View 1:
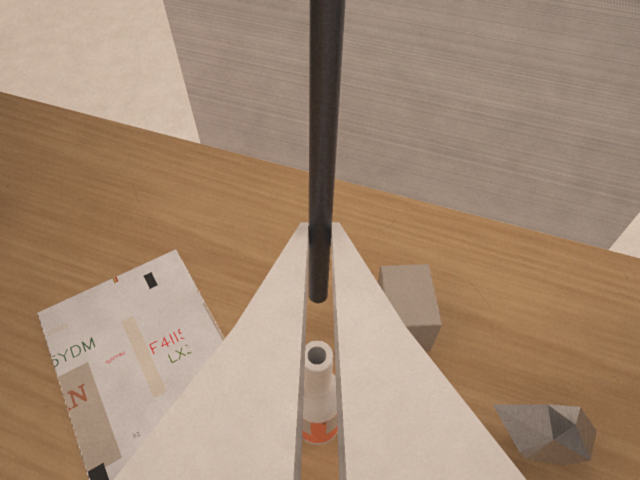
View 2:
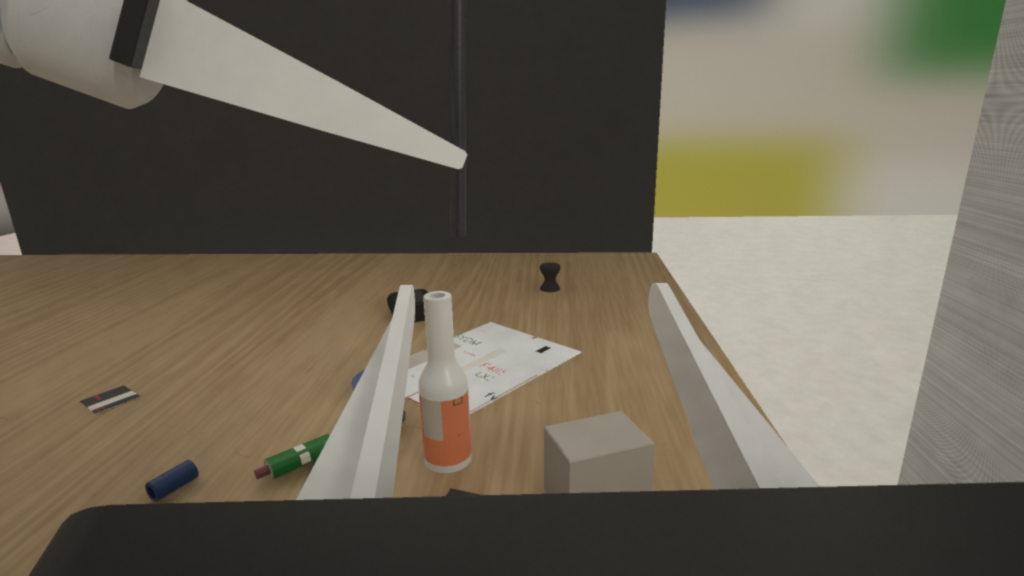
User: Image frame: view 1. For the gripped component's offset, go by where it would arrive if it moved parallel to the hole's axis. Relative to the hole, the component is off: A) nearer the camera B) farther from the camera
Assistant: B
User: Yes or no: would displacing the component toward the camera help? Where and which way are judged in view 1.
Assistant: Yes
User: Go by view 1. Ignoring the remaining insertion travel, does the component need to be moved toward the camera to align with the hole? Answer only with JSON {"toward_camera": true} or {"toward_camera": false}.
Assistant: {"toward_camera": true}
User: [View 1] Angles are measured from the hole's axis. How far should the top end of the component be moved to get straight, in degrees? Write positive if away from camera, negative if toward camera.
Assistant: -3°
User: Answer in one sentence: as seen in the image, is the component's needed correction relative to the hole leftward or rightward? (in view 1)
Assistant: Its needed correction is leftward.
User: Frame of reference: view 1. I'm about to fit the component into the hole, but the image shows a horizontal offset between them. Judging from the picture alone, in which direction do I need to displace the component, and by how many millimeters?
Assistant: Left, 1 mm.
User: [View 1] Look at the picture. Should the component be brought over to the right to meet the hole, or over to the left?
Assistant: left
